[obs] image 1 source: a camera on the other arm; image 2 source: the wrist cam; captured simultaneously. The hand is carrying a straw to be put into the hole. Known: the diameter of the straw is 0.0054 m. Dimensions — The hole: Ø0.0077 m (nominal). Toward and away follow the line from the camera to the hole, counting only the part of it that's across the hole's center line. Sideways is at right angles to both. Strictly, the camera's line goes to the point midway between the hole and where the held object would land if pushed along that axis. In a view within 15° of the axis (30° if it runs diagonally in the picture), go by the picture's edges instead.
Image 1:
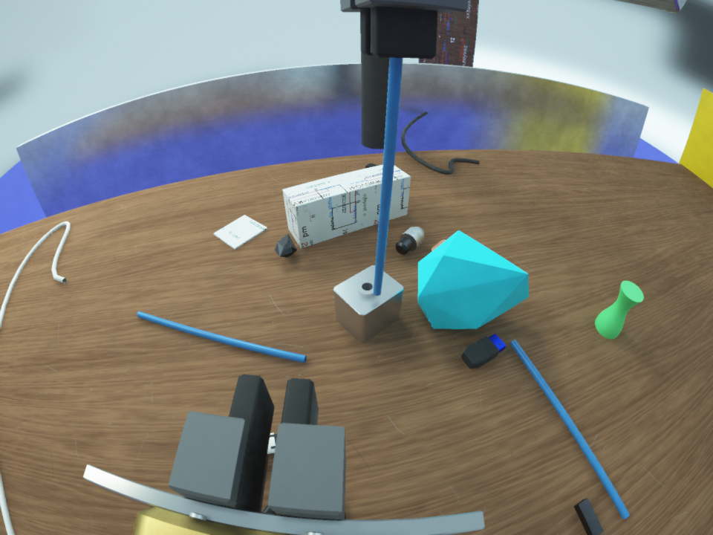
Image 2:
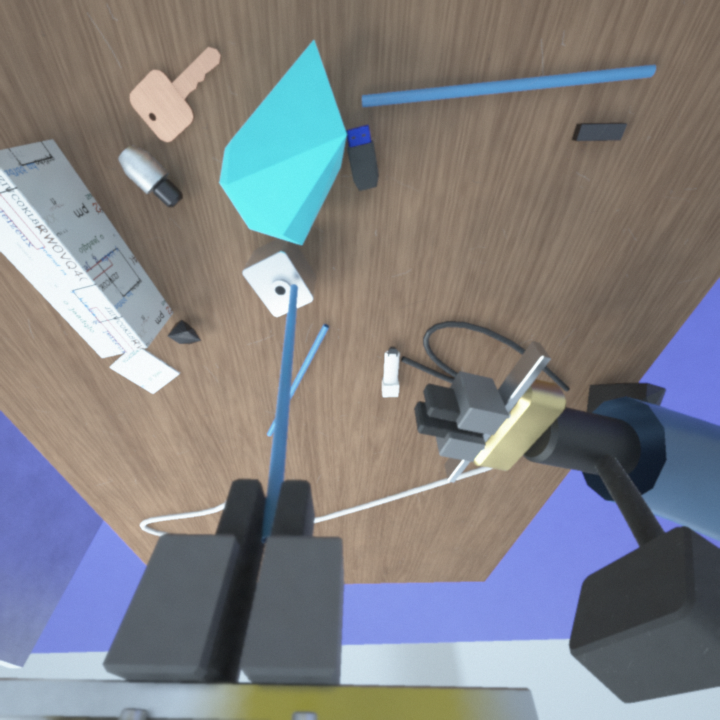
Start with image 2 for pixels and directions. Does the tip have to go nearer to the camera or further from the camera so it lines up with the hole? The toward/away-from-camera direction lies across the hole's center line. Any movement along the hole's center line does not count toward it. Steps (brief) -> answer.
Image 2: tip at [294, 287], hole at [280, 290]
Image 1: tip at [377, 292], hole at [367, 286]
Let g be the gap along the axis, d the offset away from image 2's camera, and s the offset to the right in image 2
s ≈ 8.1 mm
In image 2 it looks -4.9 mm out along the axis: 0.5 g + 0.87 d - 0.03 s = -4.9
In image 1 it looks -3.9 mm out along the axis: 0.7 g + 0.06 d - 0.71 s = -3.9
Solving: g = 3.3 mm, d = -7.2 mm
So: further
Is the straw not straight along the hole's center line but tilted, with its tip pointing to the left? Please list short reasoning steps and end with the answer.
Tip at [294, 287]
50 mm back along its center line: [290, 330]
If it were straight, that would be at [283, 330]
The difference has a component of 6.5 px to the right
At about 1.86 px/mm, that's 6.5 / 1.86 = 3.5 mm
Its tail end leans asin(3.5 / 50) = 4° that way, so its tip points to the left
So: yes
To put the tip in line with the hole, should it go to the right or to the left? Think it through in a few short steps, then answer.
Tip at [294, 287], hole at [280, 290]
Gap along the axis ≈ 3.3 mm
Pushed straight in, it lands at [294, 285]
Its miss has a component of 12.5 px to the right
Scale that way ≈ 1.53 px/mm
Offset = 12.5 / 1.53 = 8.2 mm
So: left
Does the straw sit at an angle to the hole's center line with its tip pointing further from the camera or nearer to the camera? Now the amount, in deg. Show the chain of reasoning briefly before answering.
If it were straight, the straw would be seen about 29° from end-on
It's seen about 28° from end-on
Its tail end leans 29 - 28 = 1° nearer to the camera, so its tip points further from the camera
So: 1 degree further
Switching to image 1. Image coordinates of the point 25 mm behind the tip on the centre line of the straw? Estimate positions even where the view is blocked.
[379, 266]
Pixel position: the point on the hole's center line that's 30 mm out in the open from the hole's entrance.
[368, 253]
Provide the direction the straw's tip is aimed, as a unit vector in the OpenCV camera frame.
[-0.02, 0.69, 0.73]
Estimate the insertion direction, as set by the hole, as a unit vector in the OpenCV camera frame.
[0.00, 0.74, 0.67]
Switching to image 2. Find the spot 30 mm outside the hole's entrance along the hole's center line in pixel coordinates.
[272, 314]
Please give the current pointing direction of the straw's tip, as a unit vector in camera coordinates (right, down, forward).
[-0.10, -0.63, 0.77]
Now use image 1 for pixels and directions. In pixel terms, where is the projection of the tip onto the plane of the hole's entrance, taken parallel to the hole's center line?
[376, 296]
